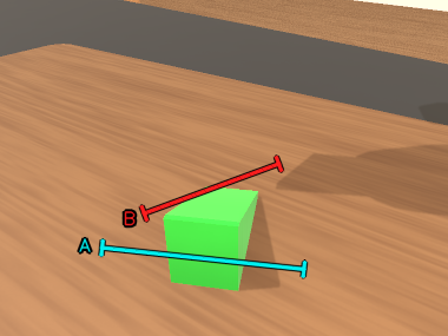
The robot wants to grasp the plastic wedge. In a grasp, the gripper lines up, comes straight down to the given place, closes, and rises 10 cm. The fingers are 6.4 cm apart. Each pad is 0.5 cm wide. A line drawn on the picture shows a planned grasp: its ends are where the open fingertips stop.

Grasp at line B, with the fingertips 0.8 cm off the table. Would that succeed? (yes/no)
no
